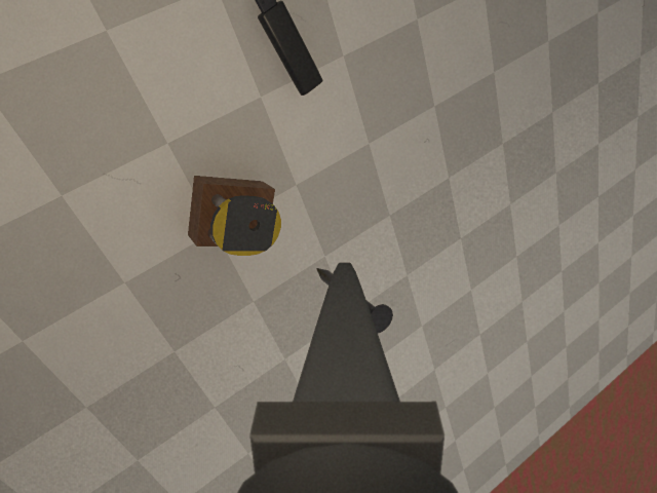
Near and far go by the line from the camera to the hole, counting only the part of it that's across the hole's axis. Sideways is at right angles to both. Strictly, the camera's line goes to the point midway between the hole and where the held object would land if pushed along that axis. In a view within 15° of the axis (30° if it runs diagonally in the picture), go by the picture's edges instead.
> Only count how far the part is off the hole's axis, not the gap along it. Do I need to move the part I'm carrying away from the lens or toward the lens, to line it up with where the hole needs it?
I need to move it toward the lens.

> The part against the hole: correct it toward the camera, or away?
toward the camera
